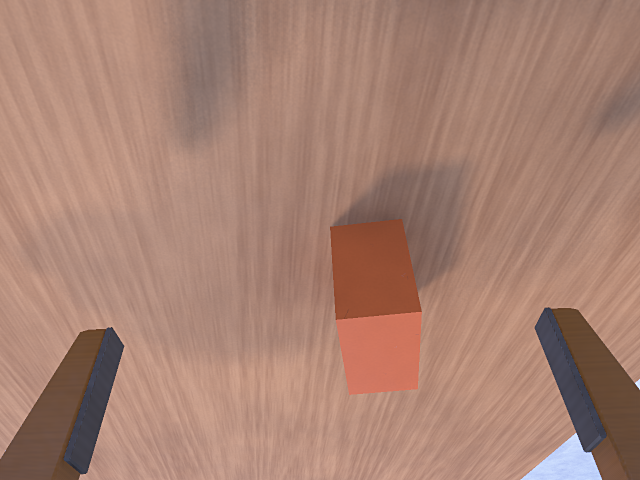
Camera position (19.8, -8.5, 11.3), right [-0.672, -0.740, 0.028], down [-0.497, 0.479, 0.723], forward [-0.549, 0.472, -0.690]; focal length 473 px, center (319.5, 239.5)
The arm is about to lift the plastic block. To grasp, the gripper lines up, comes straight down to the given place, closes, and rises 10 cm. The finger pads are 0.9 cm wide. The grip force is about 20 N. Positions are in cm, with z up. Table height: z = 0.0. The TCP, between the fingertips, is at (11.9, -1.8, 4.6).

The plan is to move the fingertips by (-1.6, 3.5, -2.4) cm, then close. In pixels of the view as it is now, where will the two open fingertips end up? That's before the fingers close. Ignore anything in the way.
(123, 333) and (435, 318)

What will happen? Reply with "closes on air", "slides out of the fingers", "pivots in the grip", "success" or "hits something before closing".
success
